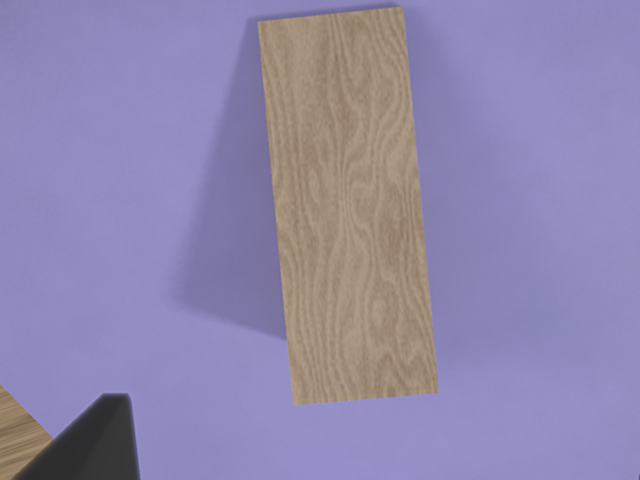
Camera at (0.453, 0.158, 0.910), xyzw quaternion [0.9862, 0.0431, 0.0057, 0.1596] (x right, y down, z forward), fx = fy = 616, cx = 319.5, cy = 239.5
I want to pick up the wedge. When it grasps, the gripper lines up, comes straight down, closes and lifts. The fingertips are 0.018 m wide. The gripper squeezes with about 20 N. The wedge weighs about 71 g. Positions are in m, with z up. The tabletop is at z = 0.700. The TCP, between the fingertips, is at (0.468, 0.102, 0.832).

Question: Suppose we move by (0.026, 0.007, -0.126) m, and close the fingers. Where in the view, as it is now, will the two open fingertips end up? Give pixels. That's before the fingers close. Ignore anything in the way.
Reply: (317, 198) and (541, 197)

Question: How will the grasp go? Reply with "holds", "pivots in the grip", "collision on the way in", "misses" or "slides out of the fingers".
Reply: collision on the way in
